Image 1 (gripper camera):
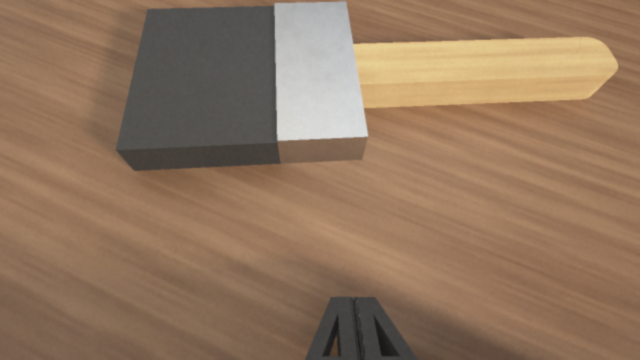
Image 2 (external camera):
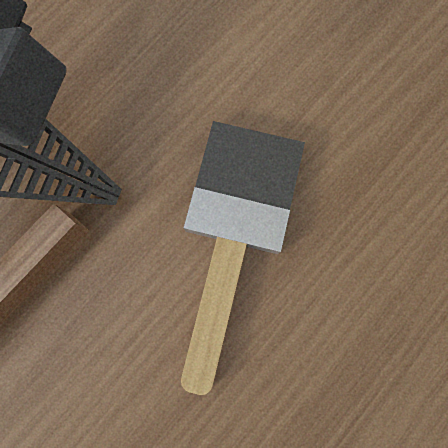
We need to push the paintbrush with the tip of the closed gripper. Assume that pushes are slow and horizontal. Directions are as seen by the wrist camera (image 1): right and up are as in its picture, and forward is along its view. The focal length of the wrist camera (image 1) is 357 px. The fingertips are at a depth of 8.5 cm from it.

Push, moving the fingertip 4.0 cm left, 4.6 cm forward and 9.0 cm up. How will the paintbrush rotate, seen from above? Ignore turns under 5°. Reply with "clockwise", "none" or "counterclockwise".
clockwise

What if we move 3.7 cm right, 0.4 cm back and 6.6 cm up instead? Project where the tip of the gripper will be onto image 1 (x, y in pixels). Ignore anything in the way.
(514, 23)

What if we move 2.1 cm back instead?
(362, 347)
